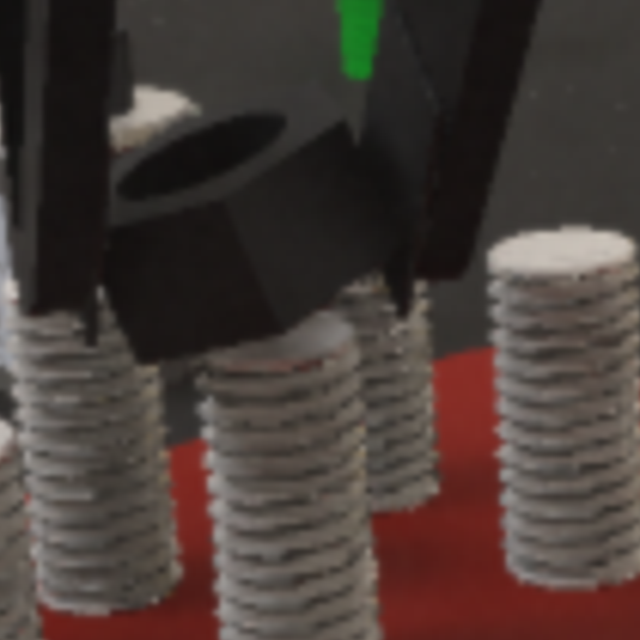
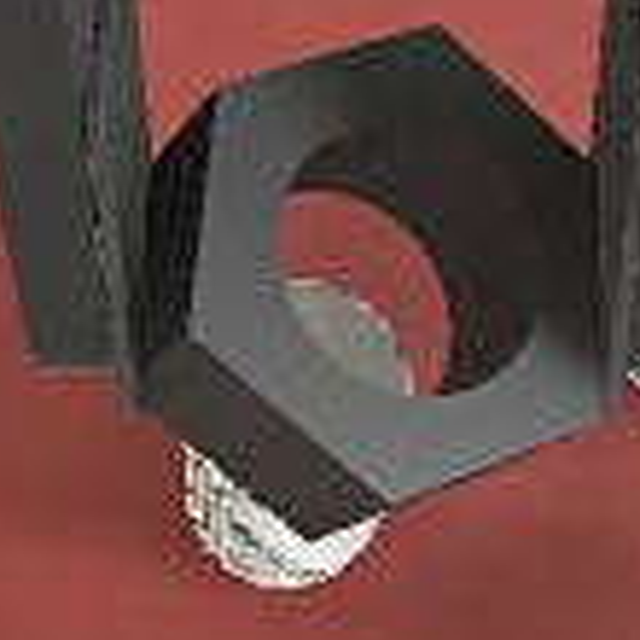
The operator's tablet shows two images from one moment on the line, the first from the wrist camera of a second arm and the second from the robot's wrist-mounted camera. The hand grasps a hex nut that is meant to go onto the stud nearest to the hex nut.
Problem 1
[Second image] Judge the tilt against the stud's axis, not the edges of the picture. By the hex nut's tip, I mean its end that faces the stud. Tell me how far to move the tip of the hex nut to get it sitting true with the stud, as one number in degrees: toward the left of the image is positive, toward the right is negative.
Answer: -18°
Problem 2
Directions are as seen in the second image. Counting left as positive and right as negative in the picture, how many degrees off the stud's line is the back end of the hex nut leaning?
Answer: -18°
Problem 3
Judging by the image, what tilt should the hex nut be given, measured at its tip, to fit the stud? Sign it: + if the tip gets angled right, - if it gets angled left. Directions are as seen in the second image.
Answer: 18°
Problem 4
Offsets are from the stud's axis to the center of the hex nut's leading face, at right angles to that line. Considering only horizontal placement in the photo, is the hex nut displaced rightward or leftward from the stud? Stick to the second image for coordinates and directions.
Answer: It's displaced rightward.
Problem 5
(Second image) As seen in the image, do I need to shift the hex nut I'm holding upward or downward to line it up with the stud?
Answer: downward
